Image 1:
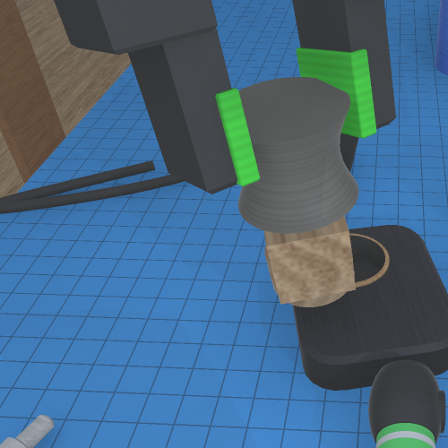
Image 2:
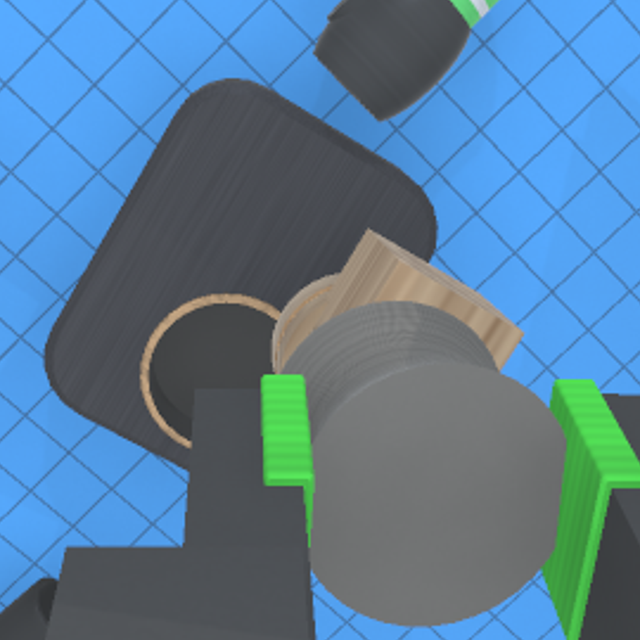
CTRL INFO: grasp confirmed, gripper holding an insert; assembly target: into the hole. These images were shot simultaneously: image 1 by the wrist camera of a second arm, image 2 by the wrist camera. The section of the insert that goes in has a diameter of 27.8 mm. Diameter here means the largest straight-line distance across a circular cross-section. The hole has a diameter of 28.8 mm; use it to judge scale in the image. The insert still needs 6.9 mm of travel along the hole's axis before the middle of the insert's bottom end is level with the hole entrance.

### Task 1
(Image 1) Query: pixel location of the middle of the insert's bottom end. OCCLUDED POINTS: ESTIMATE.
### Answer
[313, 279]
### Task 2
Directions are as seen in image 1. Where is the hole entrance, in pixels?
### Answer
[346, 257]
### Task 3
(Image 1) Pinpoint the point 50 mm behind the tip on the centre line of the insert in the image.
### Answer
[289, 147]
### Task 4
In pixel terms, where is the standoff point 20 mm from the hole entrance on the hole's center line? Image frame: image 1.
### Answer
[345, 212]
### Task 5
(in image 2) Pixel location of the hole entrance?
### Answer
[226, 377]
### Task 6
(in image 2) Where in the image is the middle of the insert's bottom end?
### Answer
[346, 344]
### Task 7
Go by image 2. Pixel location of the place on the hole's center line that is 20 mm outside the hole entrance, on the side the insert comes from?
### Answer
[225, 416]
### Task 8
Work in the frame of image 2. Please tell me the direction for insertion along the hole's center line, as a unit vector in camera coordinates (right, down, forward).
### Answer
[-0.08, -0.24, 0.97]
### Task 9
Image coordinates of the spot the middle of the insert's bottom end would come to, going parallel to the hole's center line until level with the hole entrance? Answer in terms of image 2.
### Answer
[343, 333]
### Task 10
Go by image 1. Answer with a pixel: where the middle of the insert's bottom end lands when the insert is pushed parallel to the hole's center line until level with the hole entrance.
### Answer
[315, 294]
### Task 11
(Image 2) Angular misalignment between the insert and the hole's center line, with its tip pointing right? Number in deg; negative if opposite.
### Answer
-5
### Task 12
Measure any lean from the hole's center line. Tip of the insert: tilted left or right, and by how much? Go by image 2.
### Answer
Left by 5°
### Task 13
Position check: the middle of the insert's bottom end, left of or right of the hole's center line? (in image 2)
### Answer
Right
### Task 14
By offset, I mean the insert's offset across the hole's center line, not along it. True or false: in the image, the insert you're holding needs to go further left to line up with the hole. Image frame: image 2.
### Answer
True
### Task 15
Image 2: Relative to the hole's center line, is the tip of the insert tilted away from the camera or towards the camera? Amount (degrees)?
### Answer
Towards, 2 deg
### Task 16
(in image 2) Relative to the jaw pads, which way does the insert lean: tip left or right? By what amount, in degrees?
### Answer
Left, 5 deg
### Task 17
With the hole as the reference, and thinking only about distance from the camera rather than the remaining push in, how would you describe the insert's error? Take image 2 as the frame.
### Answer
Closer to the camera than the target
